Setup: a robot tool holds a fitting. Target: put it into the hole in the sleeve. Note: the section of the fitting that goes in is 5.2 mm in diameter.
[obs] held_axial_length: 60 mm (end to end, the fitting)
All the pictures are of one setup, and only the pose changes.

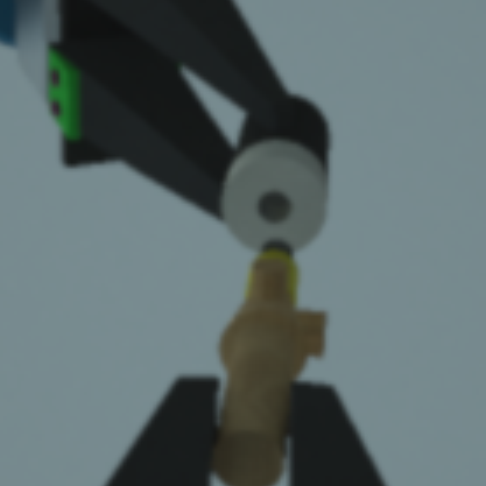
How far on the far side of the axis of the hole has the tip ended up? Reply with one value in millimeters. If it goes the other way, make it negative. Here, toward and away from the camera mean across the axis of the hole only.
0
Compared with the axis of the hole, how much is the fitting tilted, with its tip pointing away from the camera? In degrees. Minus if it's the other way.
+2

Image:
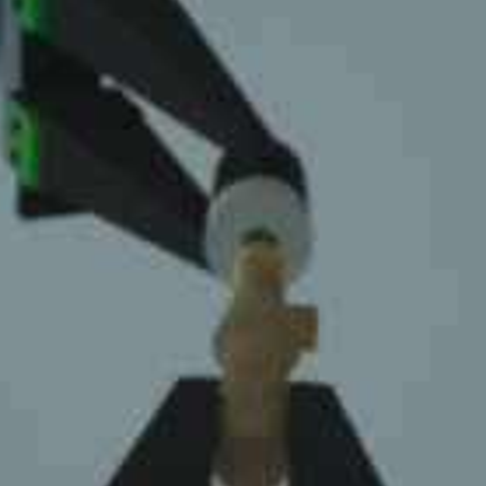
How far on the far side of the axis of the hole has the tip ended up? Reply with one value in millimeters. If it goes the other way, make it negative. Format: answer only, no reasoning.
-4
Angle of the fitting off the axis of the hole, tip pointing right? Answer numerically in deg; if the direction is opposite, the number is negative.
+1
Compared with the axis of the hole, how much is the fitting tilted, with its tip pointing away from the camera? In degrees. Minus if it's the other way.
-4

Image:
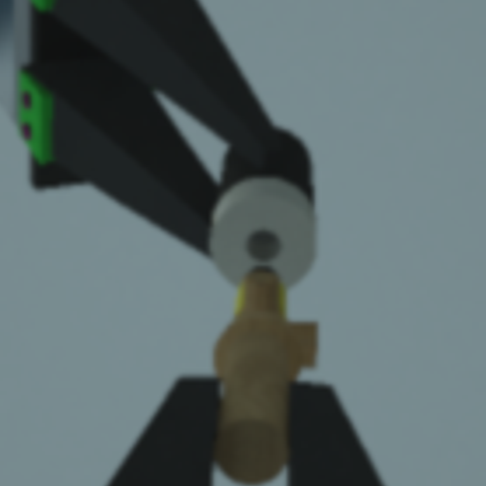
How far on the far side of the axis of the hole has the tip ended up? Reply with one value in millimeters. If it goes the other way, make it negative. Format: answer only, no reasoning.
0
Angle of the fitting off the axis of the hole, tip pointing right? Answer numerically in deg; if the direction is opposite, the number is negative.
0
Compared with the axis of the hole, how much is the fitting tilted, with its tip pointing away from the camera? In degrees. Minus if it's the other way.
+7

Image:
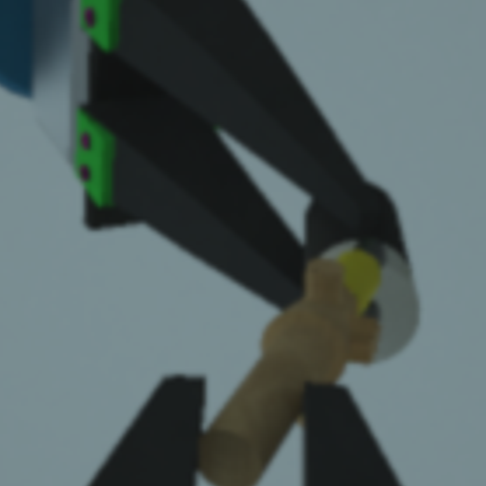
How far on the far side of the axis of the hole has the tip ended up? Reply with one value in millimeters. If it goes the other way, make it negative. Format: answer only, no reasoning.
-11
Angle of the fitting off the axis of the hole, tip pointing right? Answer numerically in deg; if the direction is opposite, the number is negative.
+18
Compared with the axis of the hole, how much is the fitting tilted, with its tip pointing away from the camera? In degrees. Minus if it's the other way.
+4

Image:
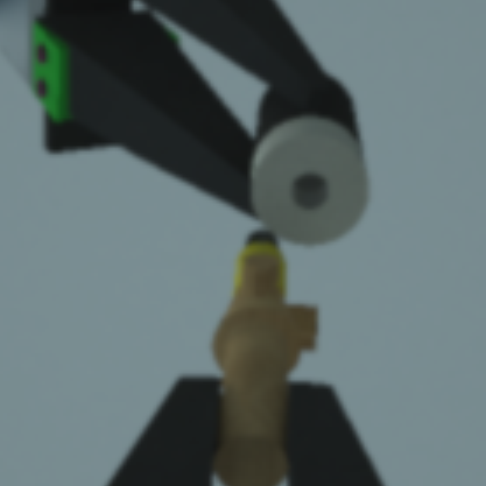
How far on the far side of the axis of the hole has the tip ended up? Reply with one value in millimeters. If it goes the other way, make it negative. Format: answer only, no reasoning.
+8
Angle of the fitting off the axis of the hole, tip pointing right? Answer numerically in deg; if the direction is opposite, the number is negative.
0
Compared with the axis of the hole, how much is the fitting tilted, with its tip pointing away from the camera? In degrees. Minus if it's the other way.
0

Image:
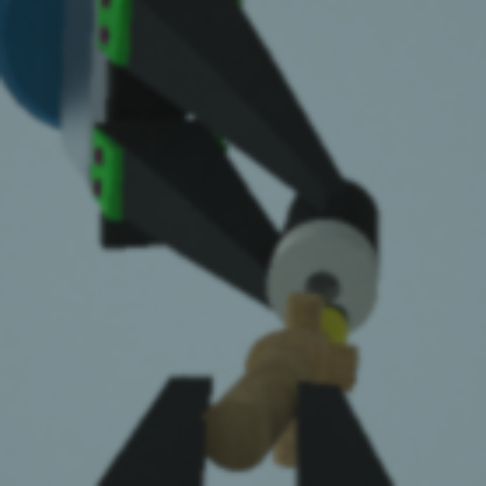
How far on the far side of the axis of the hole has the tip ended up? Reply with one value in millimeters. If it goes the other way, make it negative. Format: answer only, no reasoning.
+2
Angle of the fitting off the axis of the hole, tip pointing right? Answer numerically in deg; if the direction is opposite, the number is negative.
+8
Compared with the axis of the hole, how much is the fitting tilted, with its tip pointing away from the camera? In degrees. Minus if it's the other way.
+8

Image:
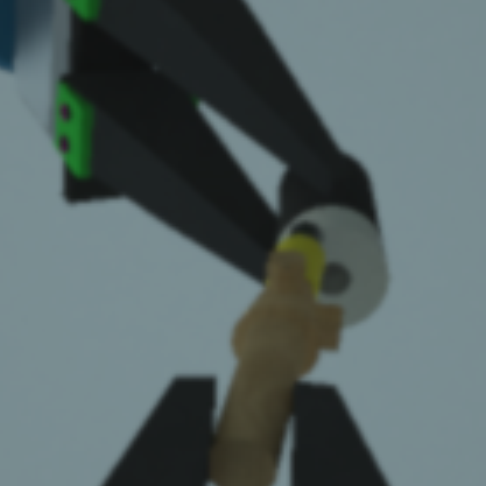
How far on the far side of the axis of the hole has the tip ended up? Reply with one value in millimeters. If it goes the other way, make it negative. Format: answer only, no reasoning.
-9
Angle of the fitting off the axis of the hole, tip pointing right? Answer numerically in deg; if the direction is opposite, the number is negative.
+7
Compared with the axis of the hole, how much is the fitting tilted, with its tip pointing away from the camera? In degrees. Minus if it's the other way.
-1

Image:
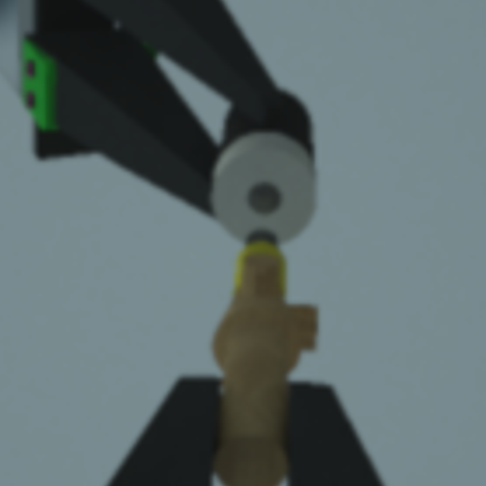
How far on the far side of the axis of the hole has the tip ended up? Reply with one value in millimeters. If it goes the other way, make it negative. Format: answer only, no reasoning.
0
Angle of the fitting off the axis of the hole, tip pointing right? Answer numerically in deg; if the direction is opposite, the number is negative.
0
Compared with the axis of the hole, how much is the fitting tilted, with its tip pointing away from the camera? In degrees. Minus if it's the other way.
0
